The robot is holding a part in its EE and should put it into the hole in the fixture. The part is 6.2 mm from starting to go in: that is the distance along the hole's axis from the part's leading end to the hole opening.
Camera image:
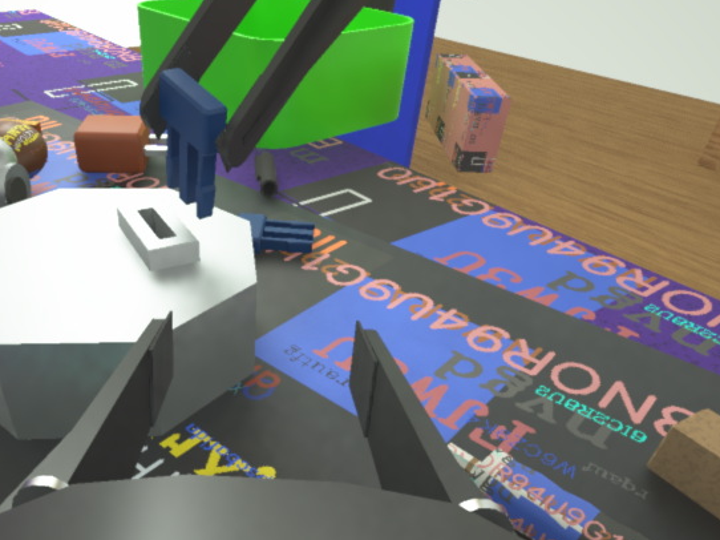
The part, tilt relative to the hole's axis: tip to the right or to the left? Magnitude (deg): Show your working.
Tip at x=189, y=200
30 mm back along its center line: x=191, y=119
If it were straight, that would be at x=184, y=112
The difference has a component of 5.8 px to the right
At about 3.07 px/mm, that's 5.8 / 3.07 = 1.9 mm
Its tail end leans asin(1.9 / 30) = 4° that way, so its tip points to the left
Answer: Left, 4°
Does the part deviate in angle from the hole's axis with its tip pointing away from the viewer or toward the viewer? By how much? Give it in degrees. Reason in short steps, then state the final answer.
If it were straight, the part would be seen about 67° from end-on
It's seen about 56° from end-on
Its tail end leans 67 - 56 = 11° toward the viewer, so its tip points away from the viewer
Answer: Away, 11°
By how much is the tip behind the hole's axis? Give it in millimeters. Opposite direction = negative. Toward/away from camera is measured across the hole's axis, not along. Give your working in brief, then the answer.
Tip at x=189, y=200, hole at x=155, y=222
Gap along the axis ≈ 6.2 mm
Pushed straight in, it lands at x=190, y=216
Its miss has a component of 4.5 px away from the viewer
Scale that way ≈ 1.19 px/mm
Offset = 4.5 / 1.19 = 3.8 mm
Answer: 3.8
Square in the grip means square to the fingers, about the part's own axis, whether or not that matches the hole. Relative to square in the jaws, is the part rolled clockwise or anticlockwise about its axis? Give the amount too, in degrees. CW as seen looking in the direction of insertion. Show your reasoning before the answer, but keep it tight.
Across its tip, its midline runs from x=182, y=202 to x=196, y=198
Square in the fingers, that would run from x=184, y=204 to x=194, y=197
So it's rolled about 21° clockwise
Answer: Clockwise, 21°
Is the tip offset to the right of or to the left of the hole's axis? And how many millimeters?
Right, 12.6 mm
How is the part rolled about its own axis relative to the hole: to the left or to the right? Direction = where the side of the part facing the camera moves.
Right
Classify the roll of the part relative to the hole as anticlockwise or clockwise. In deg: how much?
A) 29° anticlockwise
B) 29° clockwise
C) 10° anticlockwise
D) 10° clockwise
C
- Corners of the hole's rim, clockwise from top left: x=135, y=209, x=153, y=207, x=177, y=236, x=158, y=239
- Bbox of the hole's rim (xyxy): [135, 207, 177, 239]
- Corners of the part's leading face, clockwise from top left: x=166, y=186, x=180, y=182, x=213, y=215, x=199, y=220
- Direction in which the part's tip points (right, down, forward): [-0.11, 0.63, 0.77]
